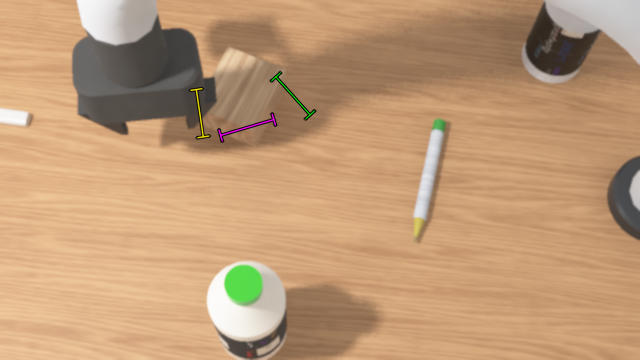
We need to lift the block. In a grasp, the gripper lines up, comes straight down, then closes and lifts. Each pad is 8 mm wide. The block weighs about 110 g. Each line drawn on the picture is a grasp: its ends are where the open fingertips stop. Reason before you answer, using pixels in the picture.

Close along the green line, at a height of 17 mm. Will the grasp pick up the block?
Open fingertips: [275, 76] and [310, 114]
Way in: a finger hits the block at [277, 66].
Answer: No
